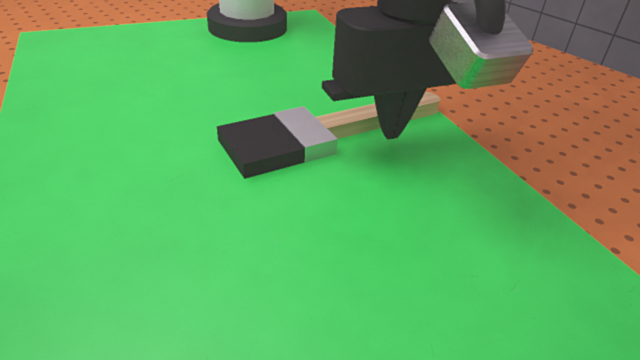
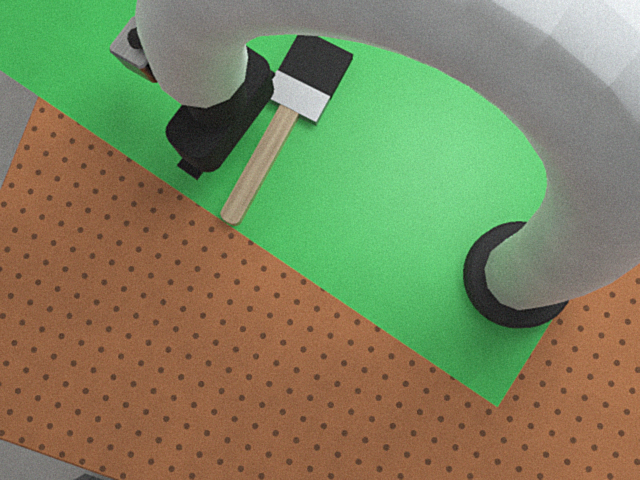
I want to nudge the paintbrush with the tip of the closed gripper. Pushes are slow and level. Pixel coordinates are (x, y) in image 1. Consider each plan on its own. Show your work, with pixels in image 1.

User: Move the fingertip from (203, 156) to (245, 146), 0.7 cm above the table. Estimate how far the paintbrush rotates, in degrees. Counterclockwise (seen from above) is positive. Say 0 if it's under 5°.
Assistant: Center of mass: (319, 129)
The line of the push goes through the center of mass.
That leaves almost no lever to turn it.
Answer: 0

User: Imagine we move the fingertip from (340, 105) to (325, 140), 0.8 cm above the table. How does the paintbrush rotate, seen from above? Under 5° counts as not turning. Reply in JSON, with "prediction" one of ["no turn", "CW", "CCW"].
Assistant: Center of mass: (319, 129)
Looking along the push, its line passes 0.9 cm left of the center of mass.
Pushing on the left turns it clockwise.
Answer: {"prediction": "CW"}

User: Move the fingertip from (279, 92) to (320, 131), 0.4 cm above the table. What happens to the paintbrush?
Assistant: Center of mass: (319, 129)
Looking along the push, its line passes 0.1 cm left of the center of mass.
That leaves almost no lever to turn it.
Answer: It slides along with almost no turn.
